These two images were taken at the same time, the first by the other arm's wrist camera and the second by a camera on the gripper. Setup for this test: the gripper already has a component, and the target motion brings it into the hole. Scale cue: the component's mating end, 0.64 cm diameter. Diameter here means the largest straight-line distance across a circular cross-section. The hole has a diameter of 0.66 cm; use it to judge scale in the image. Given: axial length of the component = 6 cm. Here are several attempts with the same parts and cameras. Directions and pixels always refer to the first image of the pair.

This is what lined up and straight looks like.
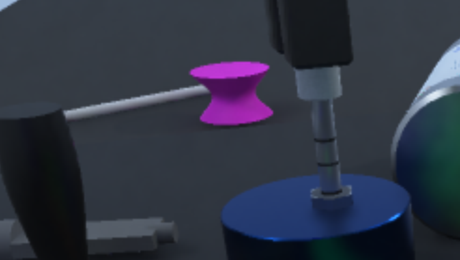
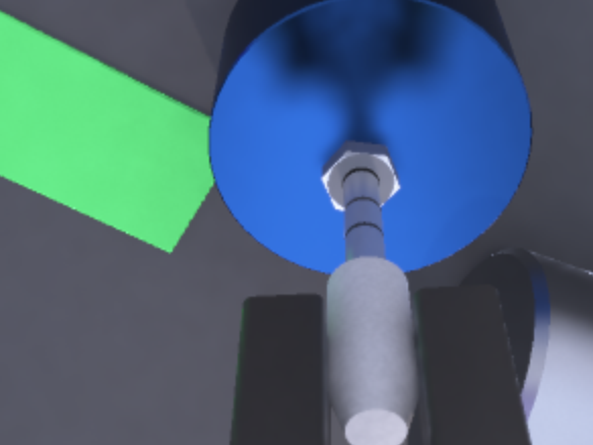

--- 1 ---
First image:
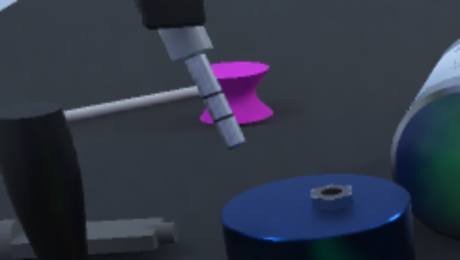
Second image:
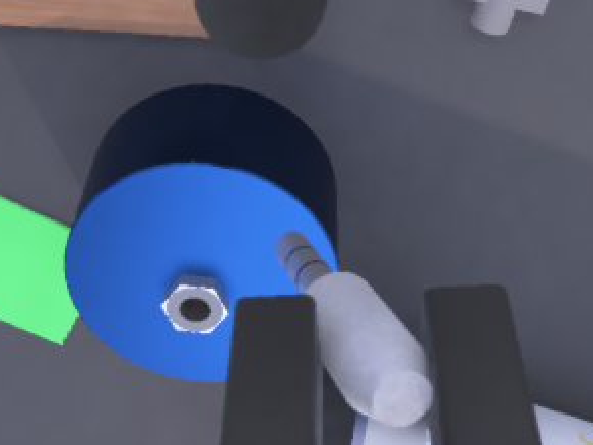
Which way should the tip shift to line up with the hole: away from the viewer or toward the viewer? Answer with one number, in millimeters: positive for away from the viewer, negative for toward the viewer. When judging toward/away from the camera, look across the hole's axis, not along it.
-18.5
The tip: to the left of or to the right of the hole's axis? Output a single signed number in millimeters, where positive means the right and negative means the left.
-26.0
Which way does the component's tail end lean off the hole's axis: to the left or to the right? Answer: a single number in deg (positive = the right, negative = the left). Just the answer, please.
-17
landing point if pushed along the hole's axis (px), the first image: (242, 181)

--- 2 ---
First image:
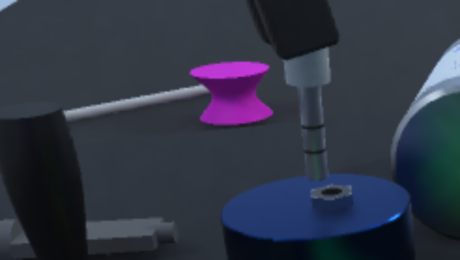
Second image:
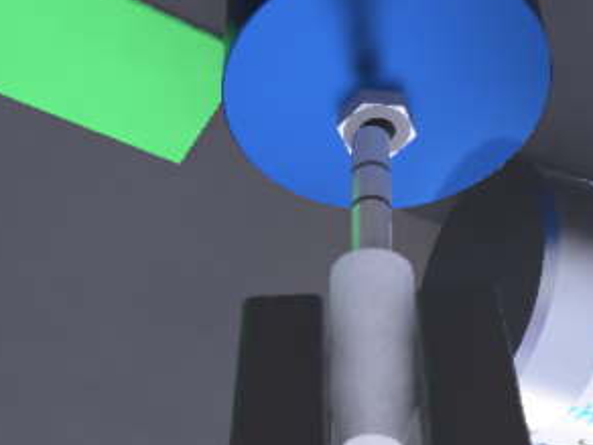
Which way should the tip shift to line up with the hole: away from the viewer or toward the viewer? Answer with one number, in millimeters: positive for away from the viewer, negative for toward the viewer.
+1.9
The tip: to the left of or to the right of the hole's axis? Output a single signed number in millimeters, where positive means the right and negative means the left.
-3.6
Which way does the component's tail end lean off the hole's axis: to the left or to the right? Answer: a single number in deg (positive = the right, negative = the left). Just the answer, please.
+1
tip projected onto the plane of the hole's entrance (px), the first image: (319, 195)

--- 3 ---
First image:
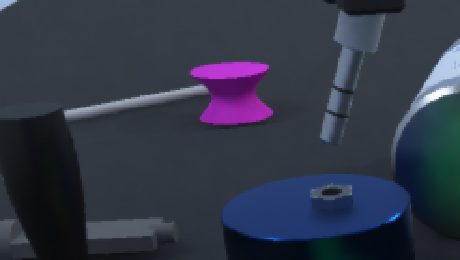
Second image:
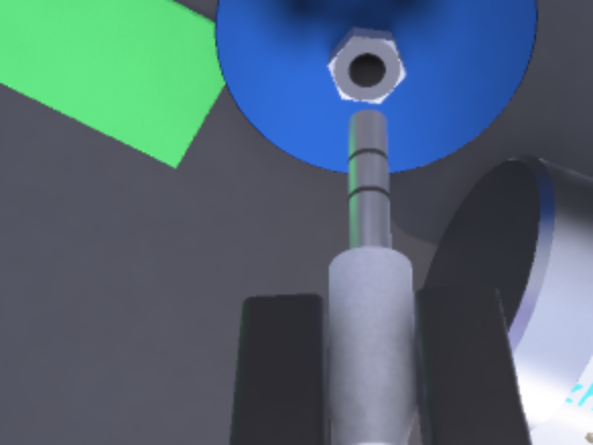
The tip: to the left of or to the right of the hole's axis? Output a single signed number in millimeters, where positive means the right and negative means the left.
+1.1
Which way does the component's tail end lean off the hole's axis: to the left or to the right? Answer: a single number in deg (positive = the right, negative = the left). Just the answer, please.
+20
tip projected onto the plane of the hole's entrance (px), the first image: (335, 191)

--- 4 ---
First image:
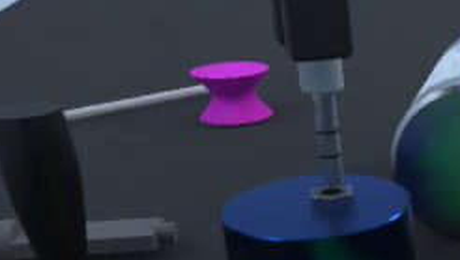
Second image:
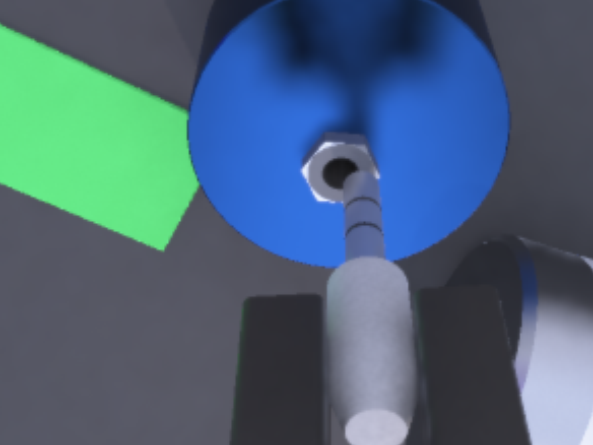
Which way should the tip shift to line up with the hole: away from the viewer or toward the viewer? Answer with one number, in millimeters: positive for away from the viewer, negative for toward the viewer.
-3.6
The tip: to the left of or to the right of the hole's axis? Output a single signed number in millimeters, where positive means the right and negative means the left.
+0.9
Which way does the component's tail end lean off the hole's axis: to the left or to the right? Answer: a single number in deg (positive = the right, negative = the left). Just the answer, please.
0
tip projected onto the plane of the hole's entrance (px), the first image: (334, 187)

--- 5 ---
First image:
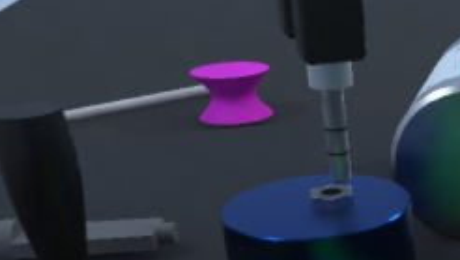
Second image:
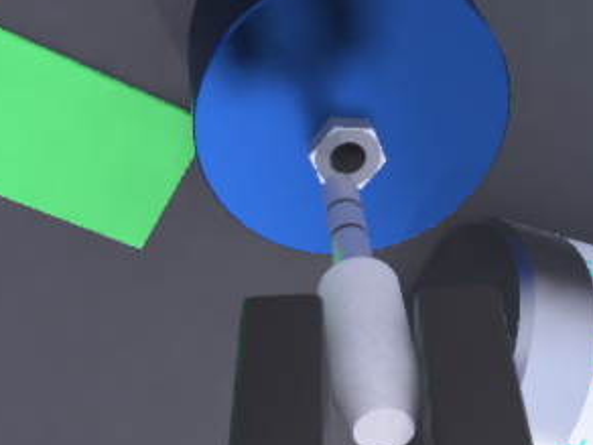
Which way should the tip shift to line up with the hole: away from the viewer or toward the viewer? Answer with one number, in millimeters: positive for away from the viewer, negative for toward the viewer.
+1.7
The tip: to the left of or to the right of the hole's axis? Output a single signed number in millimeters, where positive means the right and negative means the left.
+3.3
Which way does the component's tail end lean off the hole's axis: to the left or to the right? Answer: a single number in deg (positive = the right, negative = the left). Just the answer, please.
0
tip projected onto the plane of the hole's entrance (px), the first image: (342, 192)
